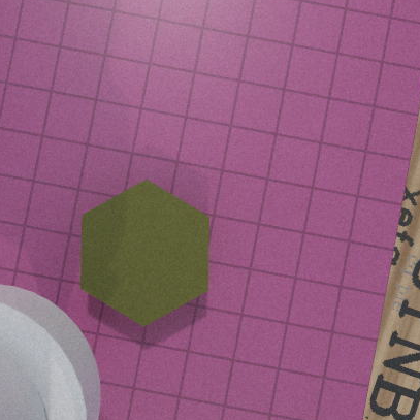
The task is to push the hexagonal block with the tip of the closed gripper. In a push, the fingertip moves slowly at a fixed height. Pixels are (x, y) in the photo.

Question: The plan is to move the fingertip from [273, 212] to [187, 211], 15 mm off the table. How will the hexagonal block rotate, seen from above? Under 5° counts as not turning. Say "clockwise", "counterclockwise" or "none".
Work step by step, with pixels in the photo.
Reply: In the photo, it goes mostly left.
The center of mass is at [146, 251].
The push's line passes above the center of mass.
Pushing left, above the center of mass, turns it counterclockwise.
Answer: counterclockwise
